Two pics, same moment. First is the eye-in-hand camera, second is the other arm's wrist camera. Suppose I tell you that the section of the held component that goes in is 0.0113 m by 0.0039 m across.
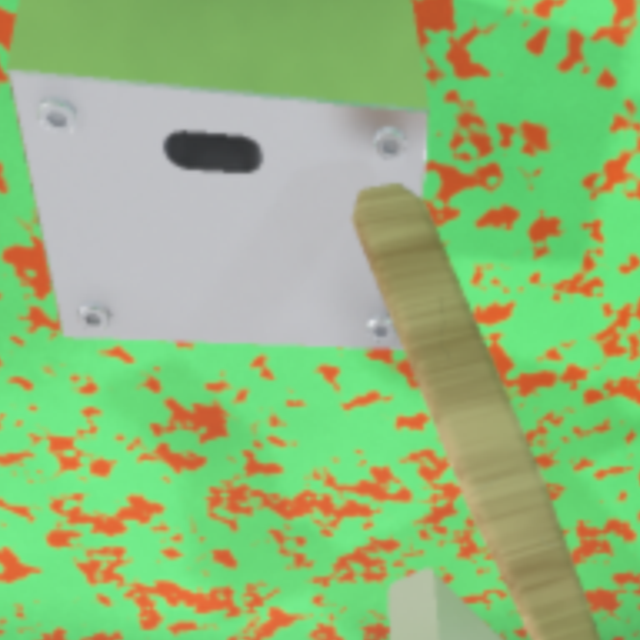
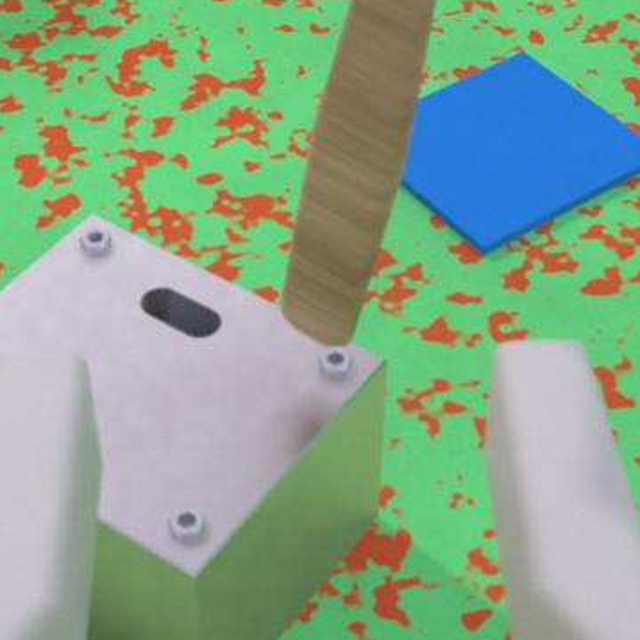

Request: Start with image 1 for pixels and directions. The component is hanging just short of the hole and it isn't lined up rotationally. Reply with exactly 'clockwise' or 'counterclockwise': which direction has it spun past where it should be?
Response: counterclockwise

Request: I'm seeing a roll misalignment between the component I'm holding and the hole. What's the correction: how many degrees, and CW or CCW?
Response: 5° CW

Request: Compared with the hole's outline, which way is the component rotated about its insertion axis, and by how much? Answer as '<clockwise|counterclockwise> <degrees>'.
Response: counterclockwise 5

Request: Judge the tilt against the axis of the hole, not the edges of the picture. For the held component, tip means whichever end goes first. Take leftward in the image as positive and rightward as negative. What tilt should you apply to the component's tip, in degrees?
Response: -15°

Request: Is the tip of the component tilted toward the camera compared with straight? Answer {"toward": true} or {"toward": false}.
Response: {"toward": true}

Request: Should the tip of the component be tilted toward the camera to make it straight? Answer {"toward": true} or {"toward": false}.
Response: {"toward": false}

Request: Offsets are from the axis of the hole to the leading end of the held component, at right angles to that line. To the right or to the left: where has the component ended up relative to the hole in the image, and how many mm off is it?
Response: To the right, 23.1 mm

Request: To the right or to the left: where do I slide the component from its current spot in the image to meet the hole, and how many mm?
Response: To the left, 23.1 mm
